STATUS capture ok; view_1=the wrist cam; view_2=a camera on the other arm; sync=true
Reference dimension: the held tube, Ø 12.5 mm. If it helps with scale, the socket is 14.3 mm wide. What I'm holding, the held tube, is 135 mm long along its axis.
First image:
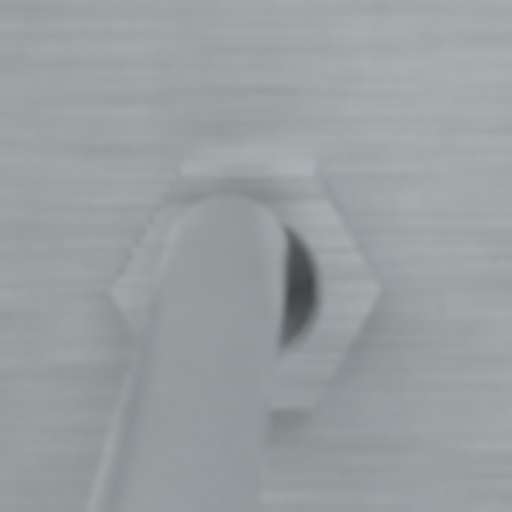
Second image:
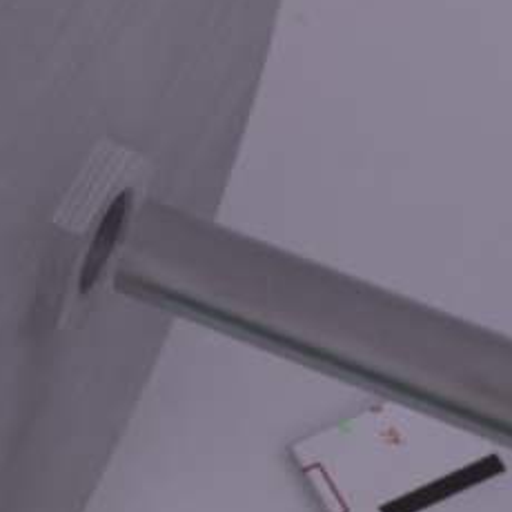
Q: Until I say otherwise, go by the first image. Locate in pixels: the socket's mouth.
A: (245, 291)
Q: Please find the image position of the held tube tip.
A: (227, 256)
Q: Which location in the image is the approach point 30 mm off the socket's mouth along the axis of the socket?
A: (212, 420)
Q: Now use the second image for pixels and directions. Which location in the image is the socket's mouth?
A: (106, 244)
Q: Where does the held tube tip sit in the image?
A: (134, 244)
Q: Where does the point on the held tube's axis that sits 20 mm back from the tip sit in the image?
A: (285, 303)
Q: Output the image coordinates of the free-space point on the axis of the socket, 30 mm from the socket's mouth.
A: (325, 337)
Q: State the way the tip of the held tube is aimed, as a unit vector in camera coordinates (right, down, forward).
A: [-0.91, -0.35, 0.23]
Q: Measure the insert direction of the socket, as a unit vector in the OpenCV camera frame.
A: [-0.89, -0.38, 0.25]
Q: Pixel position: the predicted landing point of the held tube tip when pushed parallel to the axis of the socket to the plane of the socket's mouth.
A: (102, 230)
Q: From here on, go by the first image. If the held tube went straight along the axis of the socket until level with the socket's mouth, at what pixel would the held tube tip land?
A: (232, 241)
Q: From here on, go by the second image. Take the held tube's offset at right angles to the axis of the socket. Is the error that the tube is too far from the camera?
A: No
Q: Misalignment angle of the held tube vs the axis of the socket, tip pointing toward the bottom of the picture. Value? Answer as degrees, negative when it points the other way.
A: +2
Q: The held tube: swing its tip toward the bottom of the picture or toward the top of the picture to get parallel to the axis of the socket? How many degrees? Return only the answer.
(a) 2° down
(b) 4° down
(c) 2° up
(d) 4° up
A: c
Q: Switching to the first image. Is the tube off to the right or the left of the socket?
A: It's off to the left.
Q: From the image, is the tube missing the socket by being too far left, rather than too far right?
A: Yes
